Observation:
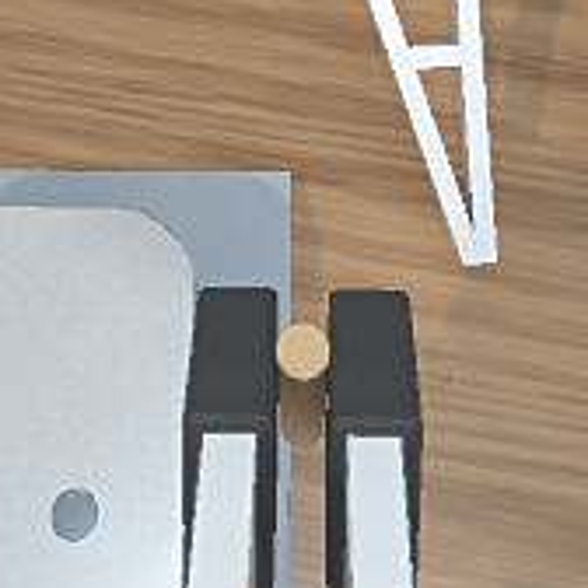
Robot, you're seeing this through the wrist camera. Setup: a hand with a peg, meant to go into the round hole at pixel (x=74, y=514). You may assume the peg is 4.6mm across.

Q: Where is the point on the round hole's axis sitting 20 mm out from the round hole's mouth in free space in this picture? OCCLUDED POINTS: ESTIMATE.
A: (46, 483)
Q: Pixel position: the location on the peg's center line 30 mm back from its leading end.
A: (302, 356)
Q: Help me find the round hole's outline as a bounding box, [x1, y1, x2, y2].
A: [50, 487, 98, 541]
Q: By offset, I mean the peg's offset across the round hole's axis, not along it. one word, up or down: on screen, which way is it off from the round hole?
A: up
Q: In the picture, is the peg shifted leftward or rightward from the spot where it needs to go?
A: It's shifted rightward.
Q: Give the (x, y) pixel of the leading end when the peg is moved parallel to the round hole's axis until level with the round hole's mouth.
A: (301, 440)
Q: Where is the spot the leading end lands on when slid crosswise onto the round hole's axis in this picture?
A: (63, 502)
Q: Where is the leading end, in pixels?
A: (302, 425)
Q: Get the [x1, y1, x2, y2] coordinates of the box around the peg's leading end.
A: [280, 401, 323, 448]
